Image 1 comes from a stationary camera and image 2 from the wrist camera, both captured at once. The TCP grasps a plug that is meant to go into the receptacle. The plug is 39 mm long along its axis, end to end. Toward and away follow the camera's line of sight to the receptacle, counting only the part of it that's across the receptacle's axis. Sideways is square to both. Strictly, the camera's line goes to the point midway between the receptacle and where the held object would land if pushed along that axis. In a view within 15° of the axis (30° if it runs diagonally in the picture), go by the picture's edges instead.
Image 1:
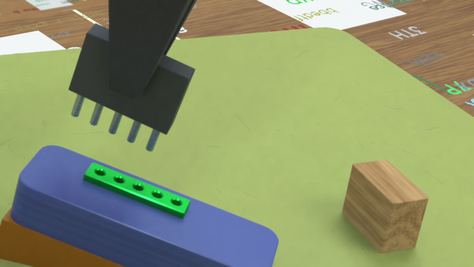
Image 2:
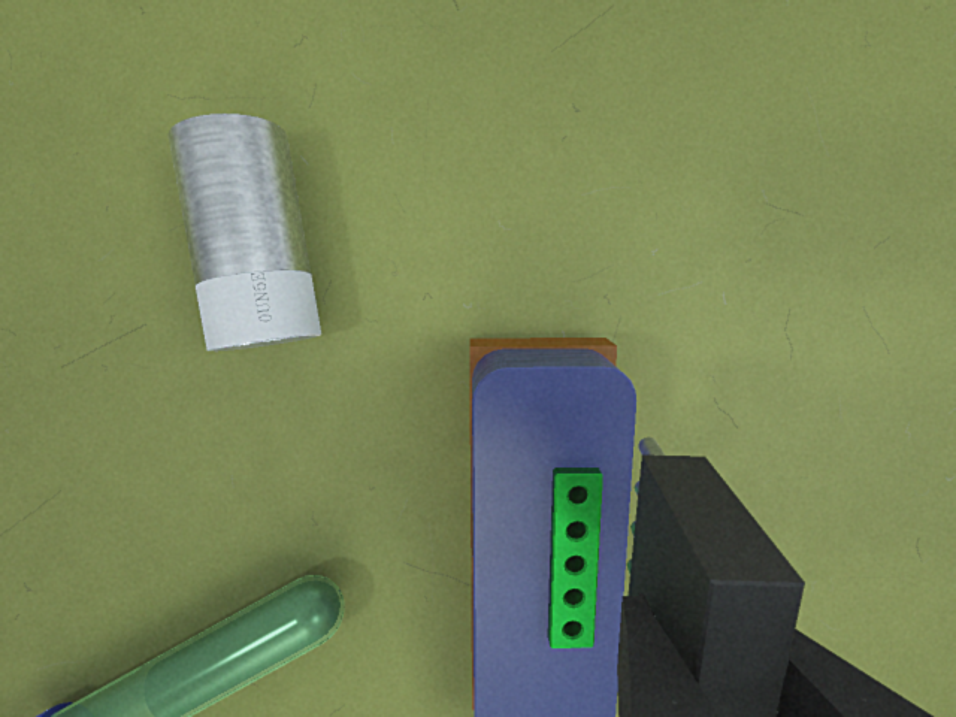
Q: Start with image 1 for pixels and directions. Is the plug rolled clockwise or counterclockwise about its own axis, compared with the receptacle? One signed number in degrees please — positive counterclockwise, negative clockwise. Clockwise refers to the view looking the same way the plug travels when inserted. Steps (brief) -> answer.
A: Across its leading end, its midline runs from [71, 113] to [152, 150]
Matched to the receptacle, that would run from [71, 113] to [152, 150]
So it's rolled about 0°
Answer: 0
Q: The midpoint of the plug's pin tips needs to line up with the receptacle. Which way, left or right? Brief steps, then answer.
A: Leading end at [112, 131], receptacle at [138, 187]
Gap along the axis ≈ 14.3 mm
Pushed straight in, it lands at [103, 161]
Its miss has a component of 40.9 px left
Scale that way ≈ 2.55 px/mm
Offset = 40.9 / 2.55 = 16.0 mm
Answer: Right
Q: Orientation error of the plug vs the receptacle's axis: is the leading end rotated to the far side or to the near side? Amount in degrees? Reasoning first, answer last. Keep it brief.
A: If it were straight, the plug would be seen about 59° from end-on
It's seen about 55° from end-on
Its back end leans 59 - 55 = 4° to the near side, so its leading end points to the far side
Answer: Far side, 4°
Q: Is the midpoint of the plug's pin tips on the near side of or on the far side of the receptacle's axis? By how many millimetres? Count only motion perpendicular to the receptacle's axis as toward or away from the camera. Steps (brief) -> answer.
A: Image 1: leading end at [112, 131], receptacle at [138, 187]
Image 2: leading end at [639, 527], receptacle at [575, 565]
Let g be the gap along the axis, d the offset away from image 1's camera, and s the offset to the right in image 1
s ≈ -16.0 mm
In image 1 it looks 17.4 mm out along the axis: 0.83 g + 0.56 d + 0.01 s = 17.4
In image 2 it looks 13.0 mm across the axis (right is positive): 0.99 d - 0.16 s = 13.0
Solving: g = 14.0 mm, d = 10.5 mm
Answer: Far side, 10.5 mm
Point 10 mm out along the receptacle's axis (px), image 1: [145, 166]
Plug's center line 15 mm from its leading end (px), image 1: [123, 101]
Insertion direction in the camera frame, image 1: [-0.31, 0.82, 0.48]
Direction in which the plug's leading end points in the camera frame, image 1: [-0.36, 0.77, 0.53]
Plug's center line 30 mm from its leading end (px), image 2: [699, 671]
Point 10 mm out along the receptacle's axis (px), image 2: [585, 596]
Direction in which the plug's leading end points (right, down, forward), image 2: [0.05, -0.29, 0.96]
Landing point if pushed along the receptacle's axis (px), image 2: [617, 489]
